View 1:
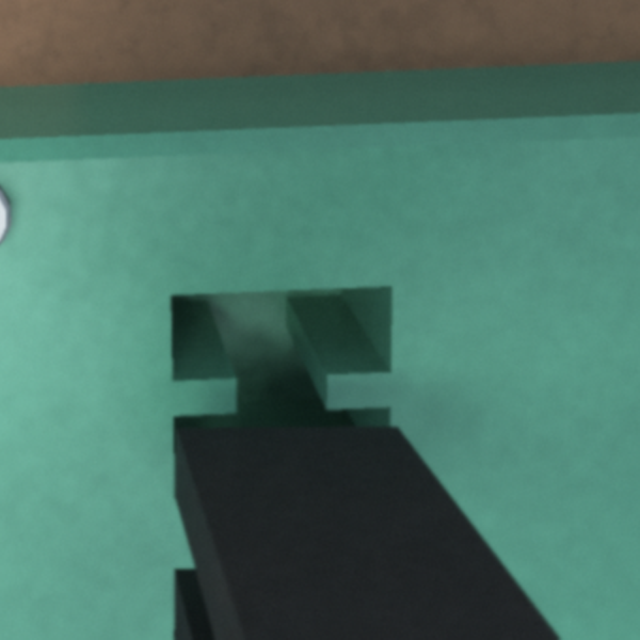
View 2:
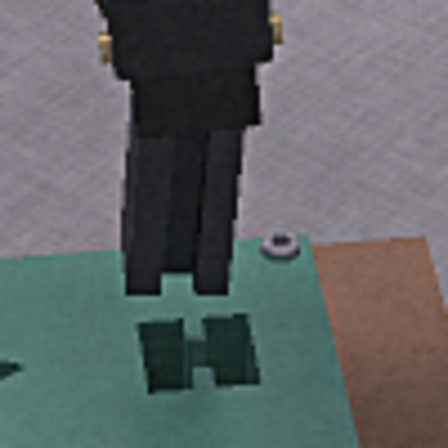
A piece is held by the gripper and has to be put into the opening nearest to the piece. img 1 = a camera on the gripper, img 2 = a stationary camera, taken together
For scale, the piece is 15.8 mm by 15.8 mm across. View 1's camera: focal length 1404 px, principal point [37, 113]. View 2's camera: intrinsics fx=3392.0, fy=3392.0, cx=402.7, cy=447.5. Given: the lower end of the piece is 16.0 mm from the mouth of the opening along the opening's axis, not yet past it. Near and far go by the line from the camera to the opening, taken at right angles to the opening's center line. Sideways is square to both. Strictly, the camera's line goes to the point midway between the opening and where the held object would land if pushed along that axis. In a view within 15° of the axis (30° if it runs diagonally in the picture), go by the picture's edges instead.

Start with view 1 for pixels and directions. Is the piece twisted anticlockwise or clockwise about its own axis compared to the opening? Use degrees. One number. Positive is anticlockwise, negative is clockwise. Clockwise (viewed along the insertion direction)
-2
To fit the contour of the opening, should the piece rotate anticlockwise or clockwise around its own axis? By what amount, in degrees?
2° anticlockwise
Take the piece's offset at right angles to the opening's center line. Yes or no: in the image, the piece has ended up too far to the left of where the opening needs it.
Yes
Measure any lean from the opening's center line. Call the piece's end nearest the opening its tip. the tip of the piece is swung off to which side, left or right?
left
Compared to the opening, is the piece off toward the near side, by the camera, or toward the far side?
Toward the far side, 2.4 mm.
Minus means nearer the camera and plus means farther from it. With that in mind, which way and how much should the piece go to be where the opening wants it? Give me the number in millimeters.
-2.4 mm
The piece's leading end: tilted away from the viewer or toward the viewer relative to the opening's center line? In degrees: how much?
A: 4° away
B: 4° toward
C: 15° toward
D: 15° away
A
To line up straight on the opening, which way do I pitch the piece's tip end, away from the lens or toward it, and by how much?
Toward the lens, 4°
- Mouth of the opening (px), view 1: [281, 394]
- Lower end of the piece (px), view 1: [284, 532]
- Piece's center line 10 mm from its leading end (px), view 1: [314, 599]
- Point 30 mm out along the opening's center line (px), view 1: [369, 596]
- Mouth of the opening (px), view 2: [198, 352]
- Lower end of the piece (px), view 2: [173, 264]
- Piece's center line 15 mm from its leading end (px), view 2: [180, 187]
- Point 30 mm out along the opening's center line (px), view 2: [196, 201]
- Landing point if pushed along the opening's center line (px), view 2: [175, 344]
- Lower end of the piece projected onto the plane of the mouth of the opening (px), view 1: [249, 434]
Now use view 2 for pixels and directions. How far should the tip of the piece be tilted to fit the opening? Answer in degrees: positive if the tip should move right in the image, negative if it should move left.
+5°
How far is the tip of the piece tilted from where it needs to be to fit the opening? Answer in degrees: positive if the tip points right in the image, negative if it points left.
-5°
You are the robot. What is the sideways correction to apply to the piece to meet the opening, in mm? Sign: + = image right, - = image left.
+3.7 mm
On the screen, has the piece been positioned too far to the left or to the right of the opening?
It has been positioned too far to the left.
